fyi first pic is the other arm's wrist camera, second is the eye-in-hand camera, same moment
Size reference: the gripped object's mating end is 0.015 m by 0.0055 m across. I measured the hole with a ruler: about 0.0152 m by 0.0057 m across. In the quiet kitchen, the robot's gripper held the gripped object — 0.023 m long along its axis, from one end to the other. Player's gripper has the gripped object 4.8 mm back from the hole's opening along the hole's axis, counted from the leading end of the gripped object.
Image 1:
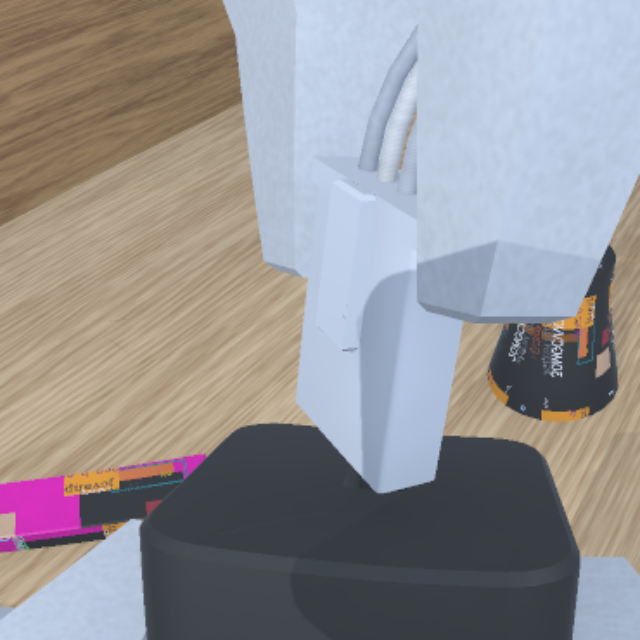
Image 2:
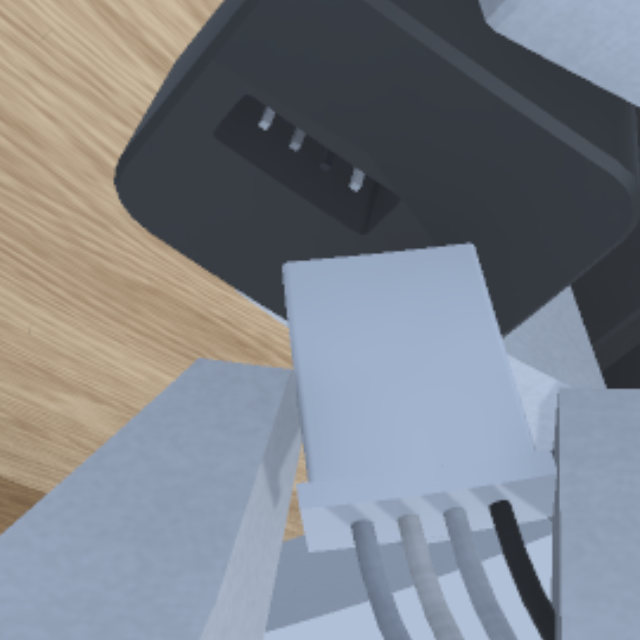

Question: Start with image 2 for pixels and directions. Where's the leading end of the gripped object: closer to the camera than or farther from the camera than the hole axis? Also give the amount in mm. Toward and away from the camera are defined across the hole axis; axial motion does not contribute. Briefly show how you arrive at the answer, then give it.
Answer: Image 2: leading end at (379, 274), hole at (306, 167)
Image 1: leading end at (360, 440), hole at (381, 463)
Let g be the gap along the axis, d the offset away from image 2's camera, and s the offset to the right in image 2
s ≈ 7.8 mm
In image 2 it looks 6.2 mm out along the axis: 0.64 g + 0.76 d - 0.05 s = 6.2
In image 1 it looks 1.8 mm out along the axis: 0.95 g - 0.1 d - 0.3 s = 1.8
Solving: g = 4.8 mm, d = 4.6 mm
Answer: 4.6 mm farther

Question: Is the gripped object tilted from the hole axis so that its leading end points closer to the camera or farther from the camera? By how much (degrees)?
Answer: 0°

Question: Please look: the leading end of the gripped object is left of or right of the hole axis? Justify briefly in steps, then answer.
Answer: Leading end at (379, 274), hole at (306, 167)
Gap along the axis ≈ 4.8 mm
Pushed straight in, it lands at (388, 235)
Its miss has a component of 97.0 px right
Scale that way ≈ 12.46 px/mm
Offset = 97.0 / 12.46 = 7.8 mm
Answer: right

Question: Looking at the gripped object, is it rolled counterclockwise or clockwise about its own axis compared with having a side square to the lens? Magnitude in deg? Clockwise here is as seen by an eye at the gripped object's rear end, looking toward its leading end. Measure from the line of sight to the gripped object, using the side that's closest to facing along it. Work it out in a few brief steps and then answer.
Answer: Across its leading end, its midline runs from (284, 283) to (473, 263)
Square to the camera, that would run from (285, 289) to (473, 257)
So it's rolled about 5° clockwise
Answer: 5° clockwise

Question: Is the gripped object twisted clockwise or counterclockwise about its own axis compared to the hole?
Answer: counterclockwise

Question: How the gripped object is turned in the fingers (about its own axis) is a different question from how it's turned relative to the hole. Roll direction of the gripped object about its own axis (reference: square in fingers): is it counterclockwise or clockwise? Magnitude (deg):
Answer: 1° clockwise
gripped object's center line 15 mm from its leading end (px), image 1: (382, 278)
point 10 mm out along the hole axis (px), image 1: (385, 363)
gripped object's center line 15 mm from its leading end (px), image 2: (411, 427)
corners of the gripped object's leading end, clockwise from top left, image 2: (281, 259), (474, 239), (473, 285), (287, 305)
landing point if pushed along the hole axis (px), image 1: (358, 493)

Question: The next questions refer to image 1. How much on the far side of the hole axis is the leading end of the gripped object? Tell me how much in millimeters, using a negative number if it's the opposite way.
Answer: -8.8

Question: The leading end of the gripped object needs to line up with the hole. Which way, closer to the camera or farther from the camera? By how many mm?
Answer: 8.8 mm farther
